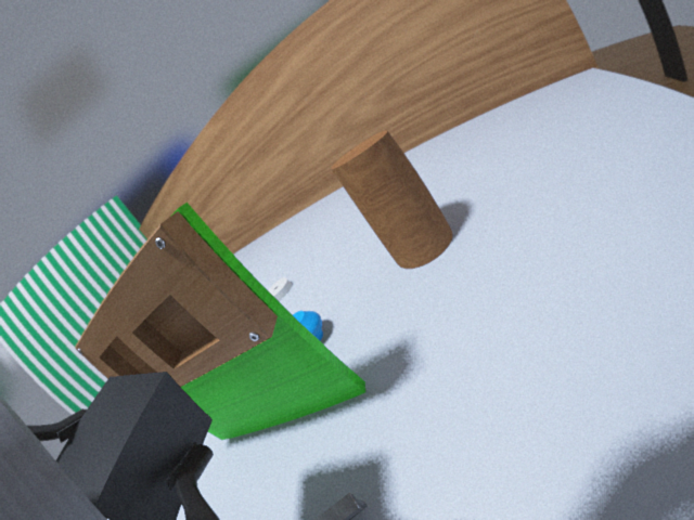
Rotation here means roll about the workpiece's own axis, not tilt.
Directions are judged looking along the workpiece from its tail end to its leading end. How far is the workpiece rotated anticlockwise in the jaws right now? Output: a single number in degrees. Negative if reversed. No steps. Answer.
+23
